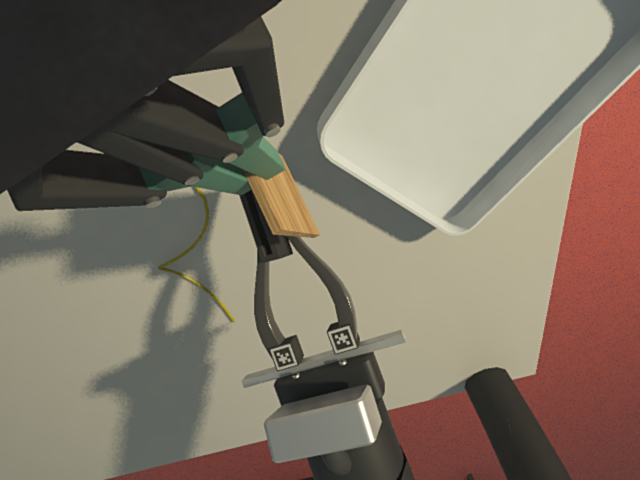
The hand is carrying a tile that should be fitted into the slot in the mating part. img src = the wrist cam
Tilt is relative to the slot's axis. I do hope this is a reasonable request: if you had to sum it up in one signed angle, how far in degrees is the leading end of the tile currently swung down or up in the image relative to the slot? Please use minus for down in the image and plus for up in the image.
-2°
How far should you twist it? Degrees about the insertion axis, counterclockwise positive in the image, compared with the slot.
-7
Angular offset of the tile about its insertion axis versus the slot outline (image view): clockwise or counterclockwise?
counterclockwise
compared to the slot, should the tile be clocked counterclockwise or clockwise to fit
clockwise
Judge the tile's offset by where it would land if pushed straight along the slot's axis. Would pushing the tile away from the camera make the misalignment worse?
No
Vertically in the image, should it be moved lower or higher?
Lower
